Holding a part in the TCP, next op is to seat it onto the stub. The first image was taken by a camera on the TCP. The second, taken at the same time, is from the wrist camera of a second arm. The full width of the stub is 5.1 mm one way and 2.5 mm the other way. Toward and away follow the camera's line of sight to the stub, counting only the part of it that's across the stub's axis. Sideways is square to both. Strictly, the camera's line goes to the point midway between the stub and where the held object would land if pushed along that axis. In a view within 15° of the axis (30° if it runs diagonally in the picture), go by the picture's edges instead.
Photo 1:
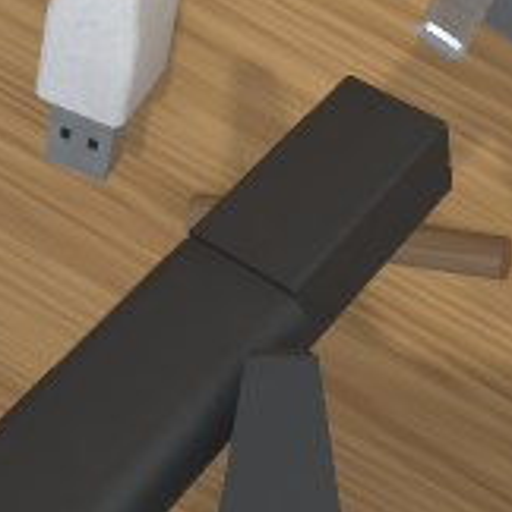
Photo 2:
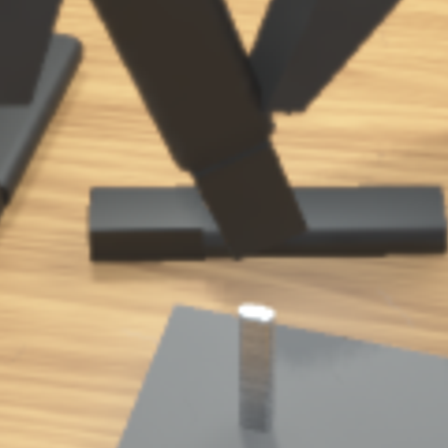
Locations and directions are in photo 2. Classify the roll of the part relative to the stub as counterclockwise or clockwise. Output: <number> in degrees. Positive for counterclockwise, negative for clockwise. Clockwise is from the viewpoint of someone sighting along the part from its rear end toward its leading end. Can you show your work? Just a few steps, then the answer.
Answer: Across its leading end, its midline runs from (226, 241) to (300, 209)
Matched to the stub, that would run from (225, 223) to (301, 227)
So it's rolled about 32° counterclockwise
Answer: 32

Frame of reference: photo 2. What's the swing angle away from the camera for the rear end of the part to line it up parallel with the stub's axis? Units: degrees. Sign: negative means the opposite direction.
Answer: 10

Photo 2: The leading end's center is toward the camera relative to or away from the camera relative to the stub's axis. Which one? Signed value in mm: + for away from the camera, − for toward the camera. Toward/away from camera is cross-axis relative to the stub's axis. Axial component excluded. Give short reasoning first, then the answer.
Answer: Photo 2: leading end at (263, 225), stub at (256, 312)
Photo 1: leading end at (401, 129), stub at (438, 44)
Let g be the gap along the axis, d the offset away from photo 2's camera, and s the offset to the right in photo 2
s ≈ 0.8 mm
In photo 2 it looks 11.2 mm out along the axis: 0.67 g + 0.75 d = 11.2
In photo 1 it looks 7.3 mm out along the axis: 0.71 g - 0.7 d - 0.06 s = 7.3
Solving: g = 13.3 mm, d = 3.0 mm
Answer: 3.0

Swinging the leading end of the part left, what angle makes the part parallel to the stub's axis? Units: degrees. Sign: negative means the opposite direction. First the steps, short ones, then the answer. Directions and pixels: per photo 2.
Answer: Leading end at (263, 225)
30 mm back along its center line: (195, 78)
If it were straight, that would be at (264, 40)
The difference has a component of 68.4 px left
At about 8.77 px/mm, that's 68.4 / 8.77 = 7.8 mm
Its rear end leans asin(7.8 / 30) = 15° that way, so its leading end points right
Answer: 15

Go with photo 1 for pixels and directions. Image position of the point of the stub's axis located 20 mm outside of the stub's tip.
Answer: (352, 207)

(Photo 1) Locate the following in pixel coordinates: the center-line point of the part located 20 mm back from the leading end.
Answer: (232, 308)

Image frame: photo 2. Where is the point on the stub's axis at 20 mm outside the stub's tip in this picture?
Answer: (256, 205)

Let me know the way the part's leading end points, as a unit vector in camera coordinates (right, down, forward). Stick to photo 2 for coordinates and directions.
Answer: [0.25, 0.50, 0.83]

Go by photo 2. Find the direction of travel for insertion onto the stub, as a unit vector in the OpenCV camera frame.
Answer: [-0.01, 0.66, 0.75]

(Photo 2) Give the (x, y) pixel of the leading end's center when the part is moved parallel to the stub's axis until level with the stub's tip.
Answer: (262, 295)

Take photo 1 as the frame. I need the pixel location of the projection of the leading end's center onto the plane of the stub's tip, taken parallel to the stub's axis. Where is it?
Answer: (455, 24)
